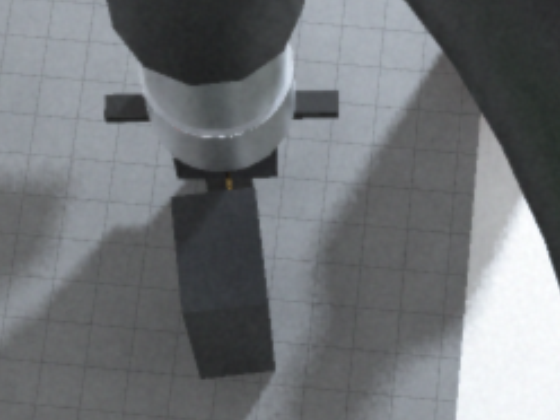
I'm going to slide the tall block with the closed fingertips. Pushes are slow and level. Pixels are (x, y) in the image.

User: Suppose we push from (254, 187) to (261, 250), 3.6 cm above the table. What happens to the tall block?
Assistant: It slides, and turns clockwise by about 5° (seen from above).

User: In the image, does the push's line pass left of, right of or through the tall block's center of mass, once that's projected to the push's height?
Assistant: Right of it

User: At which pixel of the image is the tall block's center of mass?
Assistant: (226, 289)

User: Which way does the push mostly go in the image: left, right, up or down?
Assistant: down
